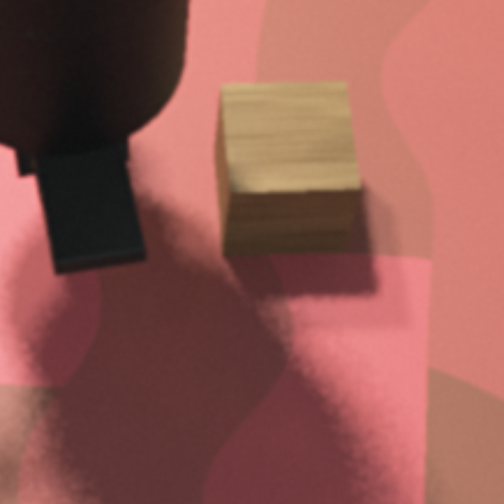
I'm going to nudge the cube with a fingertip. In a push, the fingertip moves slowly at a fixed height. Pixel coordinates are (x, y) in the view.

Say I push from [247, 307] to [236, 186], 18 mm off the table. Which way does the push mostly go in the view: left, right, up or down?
up

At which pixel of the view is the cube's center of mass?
[283, 169]

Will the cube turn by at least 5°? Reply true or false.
true
